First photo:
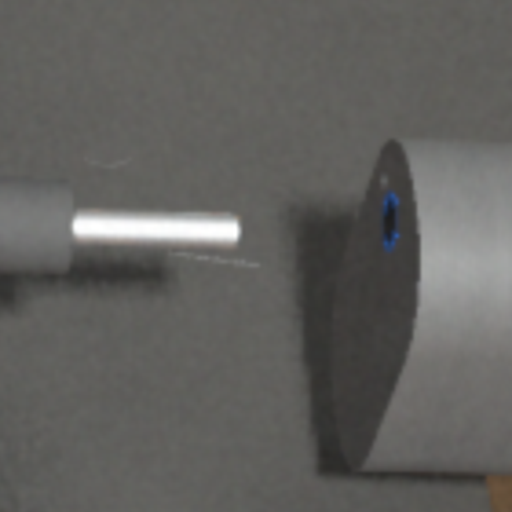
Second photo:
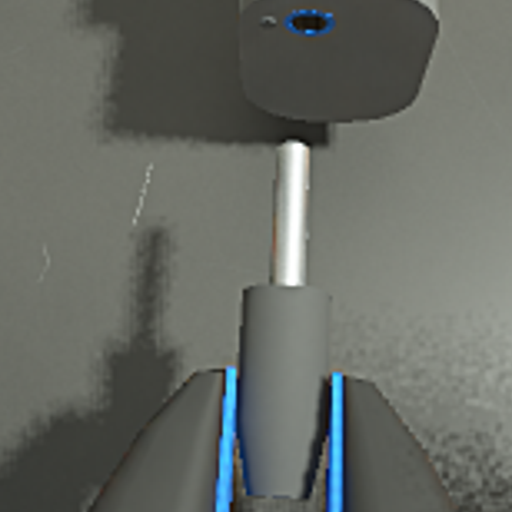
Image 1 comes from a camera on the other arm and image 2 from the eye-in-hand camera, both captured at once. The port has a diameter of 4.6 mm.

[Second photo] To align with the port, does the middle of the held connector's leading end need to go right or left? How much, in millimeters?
right, 1.4 mm
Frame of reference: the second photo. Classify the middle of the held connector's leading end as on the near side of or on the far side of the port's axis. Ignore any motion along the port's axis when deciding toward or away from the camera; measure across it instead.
far side
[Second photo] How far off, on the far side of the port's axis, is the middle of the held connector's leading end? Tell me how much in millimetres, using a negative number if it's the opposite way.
4.5
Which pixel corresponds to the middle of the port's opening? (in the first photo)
(389, 221)
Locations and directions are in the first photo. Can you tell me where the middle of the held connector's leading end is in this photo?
(239, 232)
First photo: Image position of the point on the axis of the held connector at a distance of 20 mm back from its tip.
(48, 227)
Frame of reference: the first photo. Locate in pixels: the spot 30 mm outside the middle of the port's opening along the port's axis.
(98, 212)
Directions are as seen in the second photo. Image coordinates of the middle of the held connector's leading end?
(293, 145)
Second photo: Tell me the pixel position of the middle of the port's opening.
(309, 23)
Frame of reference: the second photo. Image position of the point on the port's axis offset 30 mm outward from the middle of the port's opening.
(301, 261)
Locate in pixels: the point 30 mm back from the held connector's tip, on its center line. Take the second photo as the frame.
(282, 406)
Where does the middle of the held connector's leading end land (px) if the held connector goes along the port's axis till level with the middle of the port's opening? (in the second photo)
(297, 40)
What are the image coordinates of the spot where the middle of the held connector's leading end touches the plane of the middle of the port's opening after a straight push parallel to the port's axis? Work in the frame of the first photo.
(379, 236)
